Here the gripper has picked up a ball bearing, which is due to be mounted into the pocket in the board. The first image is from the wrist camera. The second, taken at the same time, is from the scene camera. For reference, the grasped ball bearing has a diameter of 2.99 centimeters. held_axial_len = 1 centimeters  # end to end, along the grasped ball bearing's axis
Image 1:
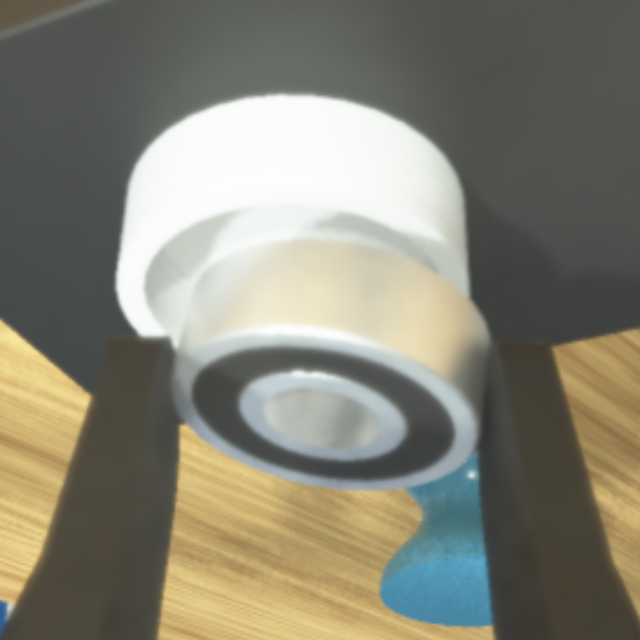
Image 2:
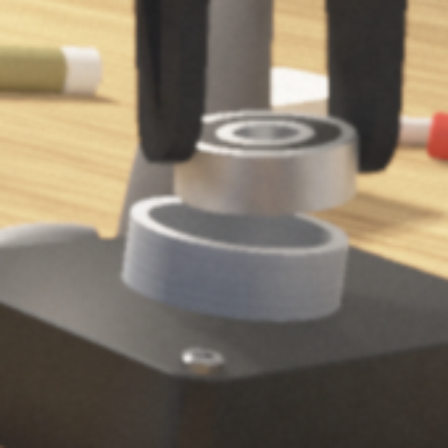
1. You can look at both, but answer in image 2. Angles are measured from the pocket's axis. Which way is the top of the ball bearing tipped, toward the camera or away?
toward
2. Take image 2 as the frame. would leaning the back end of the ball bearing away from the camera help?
yes
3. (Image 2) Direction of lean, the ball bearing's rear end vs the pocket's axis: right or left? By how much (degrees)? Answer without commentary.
Left, 8°
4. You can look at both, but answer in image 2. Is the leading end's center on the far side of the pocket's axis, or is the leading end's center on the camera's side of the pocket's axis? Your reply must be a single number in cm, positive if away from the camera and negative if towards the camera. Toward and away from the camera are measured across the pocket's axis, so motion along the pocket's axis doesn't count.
0.37
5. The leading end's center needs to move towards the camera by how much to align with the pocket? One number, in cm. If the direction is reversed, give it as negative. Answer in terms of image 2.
0.37
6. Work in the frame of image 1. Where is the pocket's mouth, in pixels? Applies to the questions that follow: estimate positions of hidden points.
(293, 300)
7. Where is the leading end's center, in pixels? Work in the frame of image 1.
(338, 333)
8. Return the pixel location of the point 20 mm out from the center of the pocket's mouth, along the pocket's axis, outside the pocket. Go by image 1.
(287, 474)
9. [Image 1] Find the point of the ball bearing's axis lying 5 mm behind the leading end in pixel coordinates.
(330, 376)
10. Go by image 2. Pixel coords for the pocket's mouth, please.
(239, 224)
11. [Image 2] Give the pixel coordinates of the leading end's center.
(266, 190)
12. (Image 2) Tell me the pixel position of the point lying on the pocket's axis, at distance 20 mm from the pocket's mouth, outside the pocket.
(256, 104)
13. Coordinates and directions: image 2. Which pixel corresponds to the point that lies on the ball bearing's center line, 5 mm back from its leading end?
(265, 161)
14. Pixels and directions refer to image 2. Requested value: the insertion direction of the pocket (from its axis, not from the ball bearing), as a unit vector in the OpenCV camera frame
[-0.14, 0.99, 0.10]
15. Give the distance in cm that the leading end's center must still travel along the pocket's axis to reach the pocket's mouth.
0.54 cm
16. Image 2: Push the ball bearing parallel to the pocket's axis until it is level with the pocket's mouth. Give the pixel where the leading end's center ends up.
(261, 222)
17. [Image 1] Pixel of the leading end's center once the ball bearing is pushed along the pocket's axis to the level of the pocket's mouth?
(339, 289)
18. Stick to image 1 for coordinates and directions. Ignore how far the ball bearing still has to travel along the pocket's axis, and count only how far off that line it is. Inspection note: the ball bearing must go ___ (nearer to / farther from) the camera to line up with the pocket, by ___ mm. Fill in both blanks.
Farther from, 2.1 mm
